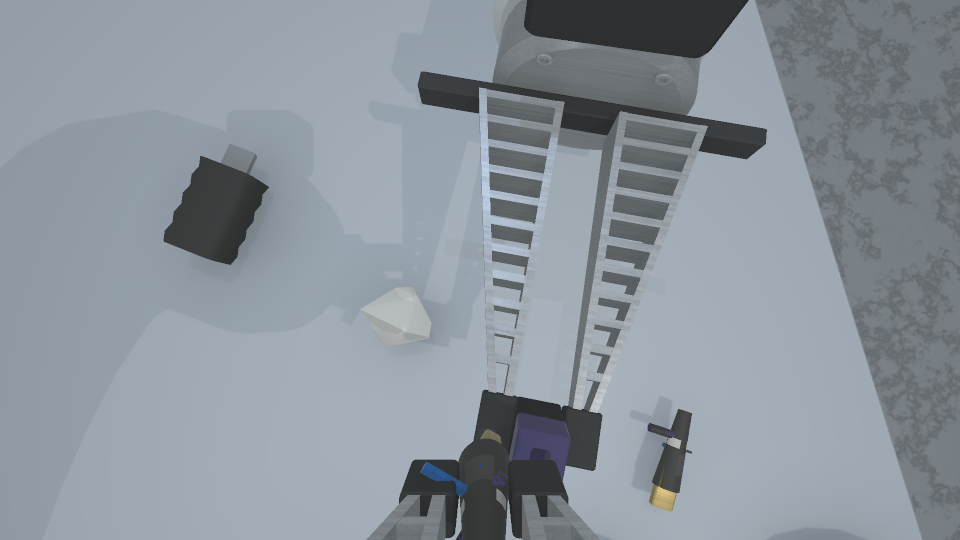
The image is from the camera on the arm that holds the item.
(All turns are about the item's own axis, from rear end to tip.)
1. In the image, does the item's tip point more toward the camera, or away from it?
away
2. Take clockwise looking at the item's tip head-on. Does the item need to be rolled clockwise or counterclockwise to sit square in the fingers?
clockwise
